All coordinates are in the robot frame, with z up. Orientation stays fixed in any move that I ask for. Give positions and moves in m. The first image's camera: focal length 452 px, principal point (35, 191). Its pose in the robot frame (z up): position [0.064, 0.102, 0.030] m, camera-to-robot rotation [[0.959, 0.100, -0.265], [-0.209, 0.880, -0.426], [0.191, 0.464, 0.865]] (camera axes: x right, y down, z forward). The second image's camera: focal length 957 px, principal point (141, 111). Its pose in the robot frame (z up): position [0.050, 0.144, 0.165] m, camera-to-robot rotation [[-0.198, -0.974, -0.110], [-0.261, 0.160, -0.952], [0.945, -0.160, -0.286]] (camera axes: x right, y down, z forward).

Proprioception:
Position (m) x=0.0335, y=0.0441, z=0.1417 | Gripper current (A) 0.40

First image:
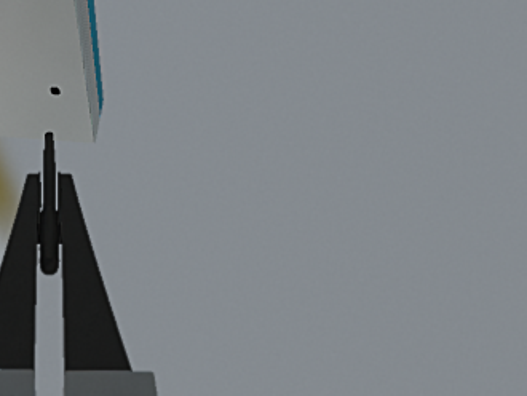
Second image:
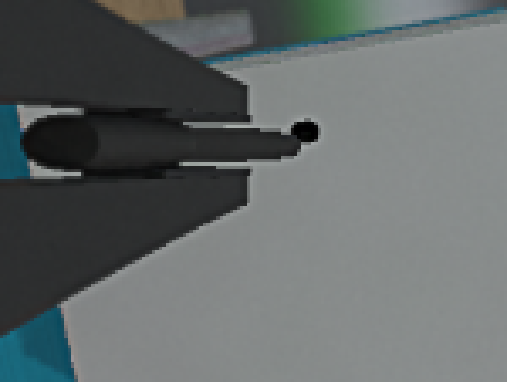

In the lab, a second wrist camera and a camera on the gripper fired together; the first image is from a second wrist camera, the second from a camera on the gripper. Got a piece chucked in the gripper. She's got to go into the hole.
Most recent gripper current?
0.40 A
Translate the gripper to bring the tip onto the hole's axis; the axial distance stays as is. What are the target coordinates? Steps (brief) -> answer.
Now at x=0.0335, y=0.0441, z=0.1417
Move by x=-0.0017, y=0.0000, z=0.0001
x: 0.0335 - 0.0017 = 0.0318
y: 0.0441 + 0.0000 = 0.0441
z: 0.1417 + 0.0001 = 0.1418
Answer: x=0.0318, y=0.0441, z=0.1418
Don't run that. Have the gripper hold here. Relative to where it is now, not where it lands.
x=0.0000, y=0.0000, z=0.0000
